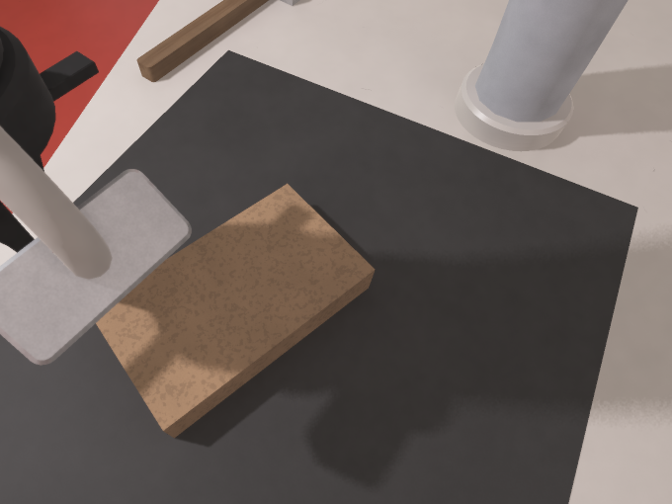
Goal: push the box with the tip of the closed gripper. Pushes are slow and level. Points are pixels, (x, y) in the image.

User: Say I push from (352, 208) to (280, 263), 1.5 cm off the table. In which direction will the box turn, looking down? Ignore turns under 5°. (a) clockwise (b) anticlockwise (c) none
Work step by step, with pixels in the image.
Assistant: In the image, it goes mostly left.
The center of mass is at (236, 297).
The push's line passes through the center of mass.
Pushing left, through the center of mass, slides it with almost no turn.
Answer: c
